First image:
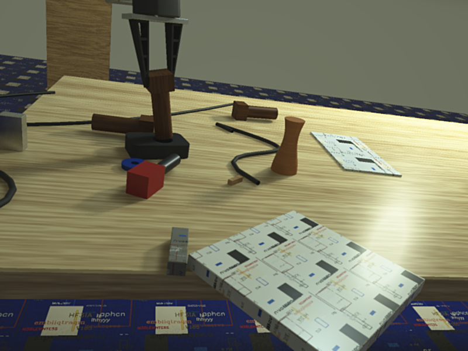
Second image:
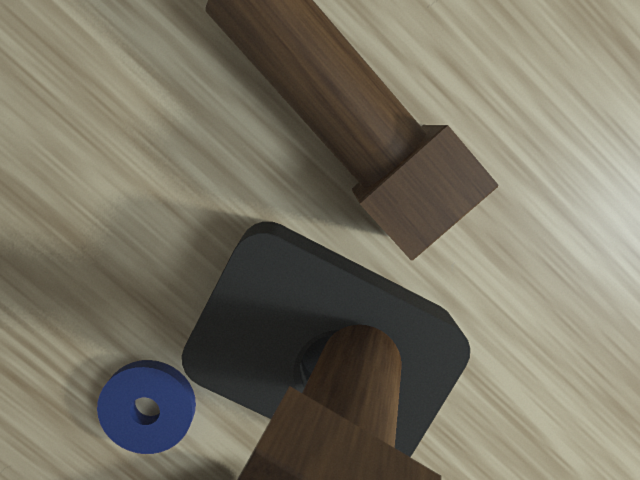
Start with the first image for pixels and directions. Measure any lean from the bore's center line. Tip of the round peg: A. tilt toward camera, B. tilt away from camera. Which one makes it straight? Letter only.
A

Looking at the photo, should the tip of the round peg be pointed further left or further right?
It should be pointed further left.

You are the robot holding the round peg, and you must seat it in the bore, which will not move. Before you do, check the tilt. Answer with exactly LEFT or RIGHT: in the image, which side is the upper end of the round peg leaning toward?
LEFT

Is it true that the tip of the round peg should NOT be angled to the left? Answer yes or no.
no

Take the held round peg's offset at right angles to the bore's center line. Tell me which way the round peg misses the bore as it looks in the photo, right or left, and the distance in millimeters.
Right, 1.4 millimeters

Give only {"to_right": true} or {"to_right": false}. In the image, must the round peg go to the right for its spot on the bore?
{"to_right": false}

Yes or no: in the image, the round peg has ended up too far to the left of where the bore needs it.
No

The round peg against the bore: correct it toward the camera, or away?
toward the camera

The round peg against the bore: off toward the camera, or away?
away

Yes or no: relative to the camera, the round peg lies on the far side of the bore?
Yes
